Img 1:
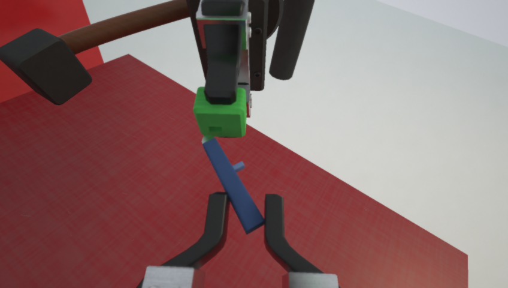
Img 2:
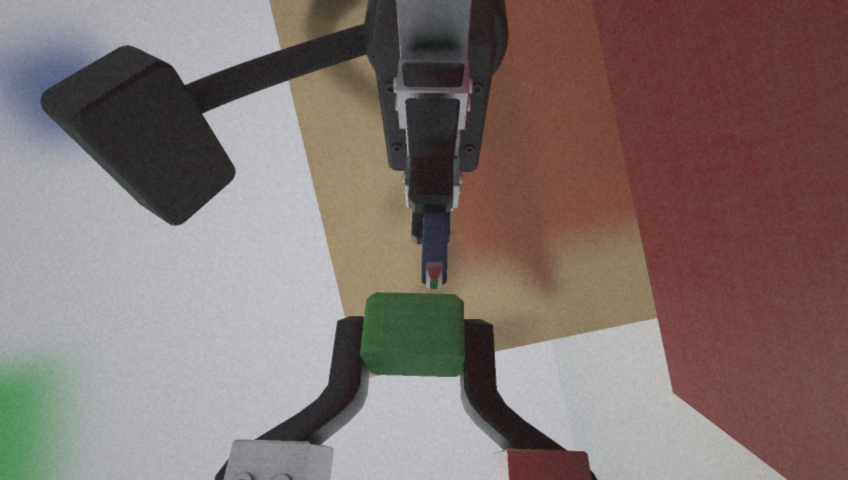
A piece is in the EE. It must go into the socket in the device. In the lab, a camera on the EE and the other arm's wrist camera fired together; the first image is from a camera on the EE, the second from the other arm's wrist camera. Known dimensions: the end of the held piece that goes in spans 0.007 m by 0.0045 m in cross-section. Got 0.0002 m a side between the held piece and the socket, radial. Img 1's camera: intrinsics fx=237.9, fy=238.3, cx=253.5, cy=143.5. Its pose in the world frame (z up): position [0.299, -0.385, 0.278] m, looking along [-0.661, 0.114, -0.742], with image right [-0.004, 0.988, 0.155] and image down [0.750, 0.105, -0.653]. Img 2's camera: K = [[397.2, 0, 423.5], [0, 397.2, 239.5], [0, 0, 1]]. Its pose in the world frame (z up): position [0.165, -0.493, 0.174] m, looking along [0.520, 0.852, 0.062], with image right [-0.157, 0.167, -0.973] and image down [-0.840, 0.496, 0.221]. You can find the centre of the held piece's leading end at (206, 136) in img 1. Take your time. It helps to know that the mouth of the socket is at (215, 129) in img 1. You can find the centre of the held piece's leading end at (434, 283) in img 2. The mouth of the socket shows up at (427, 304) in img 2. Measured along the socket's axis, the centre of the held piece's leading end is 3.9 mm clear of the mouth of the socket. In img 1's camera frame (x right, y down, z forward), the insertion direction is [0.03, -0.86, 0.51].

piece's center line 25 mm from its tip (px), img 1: (226, 173)
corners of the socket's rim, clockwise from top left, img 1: (208, 126), (221, 126), (222, 131), (209, 131)
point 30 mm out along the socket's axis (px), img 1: (208, 180)
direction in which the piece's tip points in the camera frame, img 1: [-0.49, -0.75, 0.44]
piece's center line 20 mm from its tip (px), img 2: (434, 247)
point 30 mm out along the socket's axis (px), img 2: (429, 213)
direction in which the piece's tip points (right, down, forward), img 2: [-0.03, 0.48, -0.88]
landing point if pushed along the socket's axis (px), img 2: (433, 297)
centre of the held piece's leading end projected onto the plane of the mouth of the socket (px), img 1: (207, 130)
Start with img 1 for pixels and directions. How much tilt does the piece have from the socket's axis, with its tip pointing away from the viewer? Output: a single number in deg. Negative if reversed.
8.1
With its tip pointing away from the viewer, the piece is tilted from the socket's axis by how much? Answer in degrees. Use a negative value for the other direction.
8.1
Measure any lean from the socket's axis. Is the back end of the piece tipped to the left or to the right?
right
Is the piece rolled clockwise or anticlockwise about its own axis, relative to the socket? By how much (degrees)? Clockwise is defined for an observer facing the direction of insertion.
0.0°
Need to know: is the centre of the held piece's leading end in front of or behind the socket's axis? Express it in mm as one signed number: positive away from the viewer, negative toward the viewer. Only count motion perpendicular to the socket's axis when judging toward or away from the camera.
2.8
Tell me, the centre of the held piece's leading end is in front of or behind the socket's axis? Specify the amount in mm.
2.8 mm behind
